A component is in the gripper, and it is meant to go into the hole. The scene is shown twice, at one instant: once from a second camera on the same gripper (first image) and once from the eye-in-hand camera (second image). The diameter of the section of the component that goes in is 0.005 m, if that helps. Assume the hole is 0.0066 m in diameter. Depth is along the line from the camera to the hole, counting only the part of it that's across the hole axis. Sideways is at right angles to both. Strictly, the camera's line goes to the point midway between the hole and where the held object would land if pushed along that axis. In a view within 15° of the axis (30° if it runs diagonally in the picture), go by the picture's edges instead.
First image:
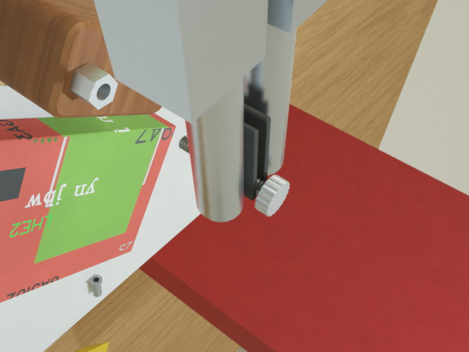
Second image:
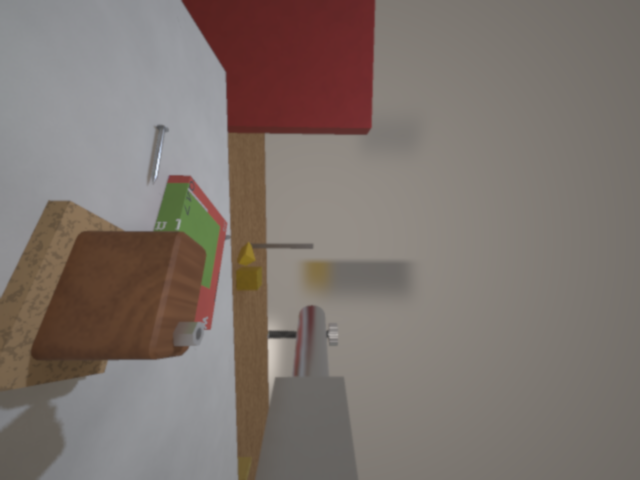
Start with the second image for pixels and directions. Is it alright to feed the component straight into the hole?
Yes. It's lined up and straight, so slide it straight in.
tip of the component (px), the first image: (182, 141)
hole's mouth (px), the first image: (103, 92)
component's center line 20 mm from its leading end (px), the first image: (231, 170)
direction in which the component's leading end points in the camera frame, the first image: [-0.79, -0.48, 0.38]
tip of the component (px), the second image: (268, 334)
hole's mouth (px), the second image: (198, 333)
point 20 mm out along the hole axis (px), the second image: (235, 333)
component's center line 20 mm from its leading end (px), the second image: (304, 334)
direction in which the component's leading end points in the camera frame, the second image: [-1.00, -0.01, -0.02]
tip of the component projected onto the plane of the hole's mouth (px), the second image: (198, 334)
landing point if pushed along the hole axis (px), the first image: (102, 92)
